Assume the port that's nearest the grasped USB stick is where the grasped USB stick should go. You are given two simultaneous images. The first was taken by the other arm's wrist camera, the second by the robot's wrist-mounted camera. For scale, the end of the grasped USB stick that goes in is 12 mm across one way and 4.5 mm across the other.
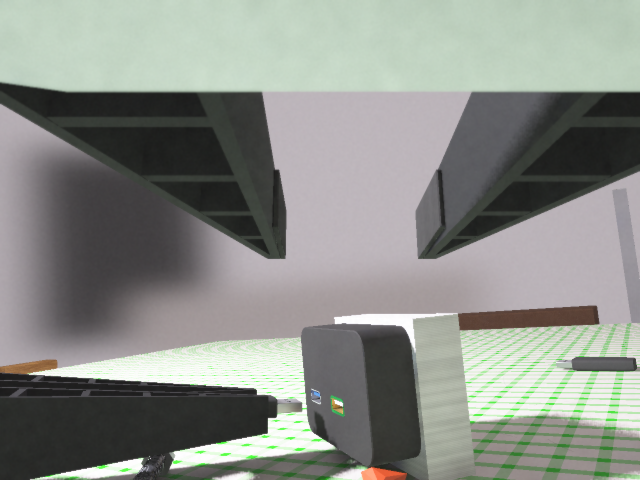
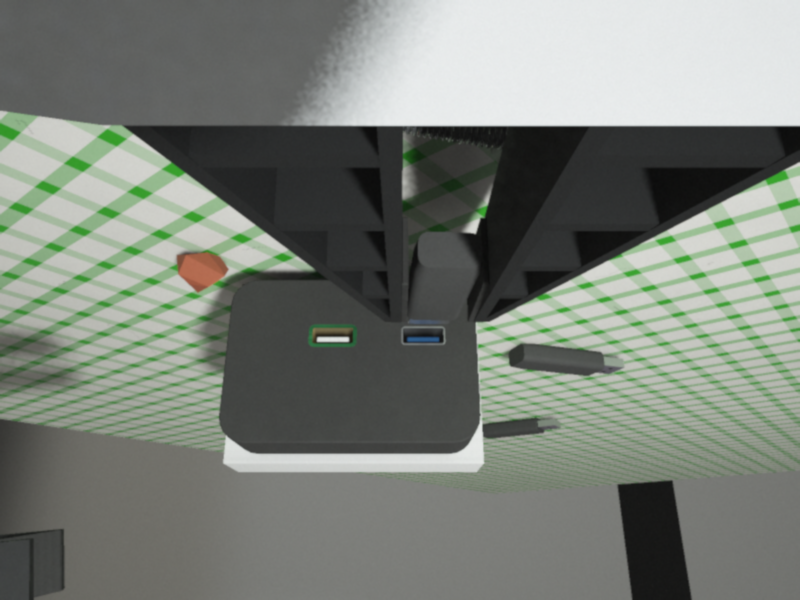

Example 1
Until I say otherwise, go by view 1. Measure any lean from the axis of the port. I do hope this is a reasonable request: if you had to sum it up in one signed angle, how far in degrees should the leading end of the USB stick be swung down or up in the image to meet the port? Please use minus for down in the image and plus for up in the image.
+6°

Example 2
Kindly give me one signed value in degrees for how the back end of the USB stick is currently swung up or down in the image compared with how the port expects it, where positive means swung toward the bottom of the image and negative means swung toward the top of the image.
-6°

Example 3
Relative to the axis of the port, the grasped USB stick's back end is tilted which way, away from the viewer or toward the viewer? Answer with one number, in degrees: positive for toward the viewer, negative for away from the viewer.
-1

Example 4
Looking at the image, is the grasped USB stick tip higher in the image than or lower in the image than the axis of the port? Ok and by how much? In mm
lower, 2.8 mm

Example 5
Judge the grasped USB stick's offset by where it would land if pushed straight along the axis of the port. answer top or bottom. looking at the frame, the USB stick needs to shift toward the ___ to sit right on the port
top

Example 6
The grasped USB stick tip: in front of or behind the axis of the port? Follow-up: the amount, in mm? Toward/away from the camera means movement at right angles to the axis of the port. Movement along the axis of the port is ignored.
behind, 1.8 mm

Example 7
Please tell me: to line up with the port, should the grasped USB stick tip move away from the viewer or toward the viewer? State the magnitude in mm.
toward, 1.8 mm
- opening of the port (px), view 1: (315, 396)
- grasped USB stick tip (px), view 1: (299, 405)
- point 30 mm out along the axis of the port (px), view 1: (253, 406)
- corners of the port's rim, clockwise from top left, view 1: (311, 389), (319, 392), (320, 403), (311, 399)
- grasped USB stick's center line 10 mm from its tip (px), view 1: (278, 406)
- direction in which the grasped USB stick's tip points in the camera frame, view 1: [0.95, 0.05, 0.29]
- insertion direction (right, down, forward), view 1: [0.94, -0.04, 0.35]
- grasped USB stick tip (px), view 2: (428, 316)
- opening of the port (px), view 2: (423, 335)
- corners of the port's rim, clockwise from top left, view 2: (402, 327), (443, 327), (443, 343), (402, 343)
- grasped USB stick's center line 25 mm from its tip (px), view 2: (436, 290)
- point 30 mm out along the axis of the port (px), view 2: (427, 297)
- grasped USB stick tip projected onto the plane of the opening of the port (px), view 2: (427, 326)
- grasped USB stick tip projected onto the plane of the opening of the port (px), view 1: (315, 402)

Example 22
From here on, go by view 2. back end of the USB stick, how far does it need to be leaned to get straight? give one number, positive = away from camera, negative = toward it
+5°

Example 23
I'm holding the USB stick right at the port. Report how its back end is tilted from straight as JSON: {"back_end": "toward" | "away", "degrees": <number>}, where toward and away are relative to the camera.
{"back_end": "toward", "degrees": 5}
